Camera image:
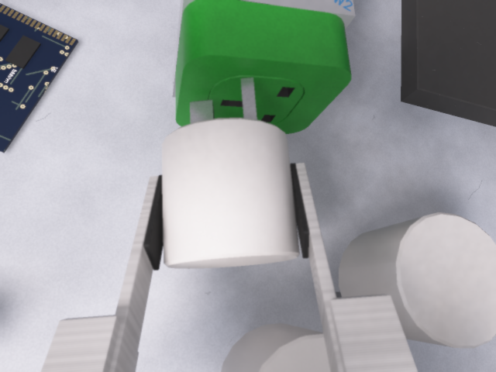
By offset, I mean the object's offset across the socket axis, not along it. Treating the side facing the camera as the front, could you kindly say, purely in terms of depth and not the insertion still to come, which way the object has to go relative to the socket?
Toward the back
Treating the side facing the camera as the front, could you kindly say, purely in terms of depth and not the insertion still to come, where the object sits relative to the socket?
In front of it
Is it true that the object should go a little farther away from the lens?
Yes
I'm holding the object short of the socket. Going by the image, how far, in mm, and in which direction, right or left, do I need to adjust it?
10.8 mm, right
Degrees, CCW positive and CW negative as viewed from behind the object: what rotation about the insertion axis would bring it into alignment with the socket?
-17°
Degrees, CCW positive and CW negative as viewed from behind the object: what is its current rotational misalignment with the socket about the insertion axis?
17°
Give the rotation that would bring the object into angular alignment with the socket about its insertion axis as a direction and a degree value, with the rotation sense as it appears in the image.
clockwise 17 deg
